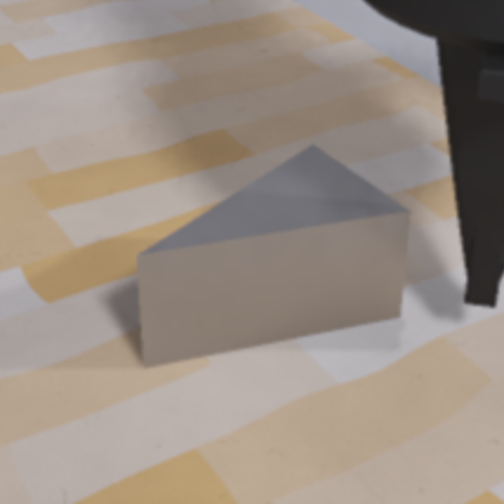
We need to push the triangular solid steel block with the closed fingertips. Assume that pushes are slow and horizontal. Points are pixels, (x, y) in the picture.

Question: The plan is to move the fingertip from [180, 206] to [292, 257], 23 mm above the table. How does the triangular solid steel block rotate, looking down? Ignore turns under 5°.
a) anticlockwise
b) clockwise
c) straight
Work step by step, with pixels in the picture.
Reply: In the picture, it goes mostly right.
The center of mass is at [290, 254]. Projected to the push's height, it's at [291, 236].
The push's line passes below the center of mass.
Pushing right, below the center of mass, turns it counterclockwise.
Answer: a
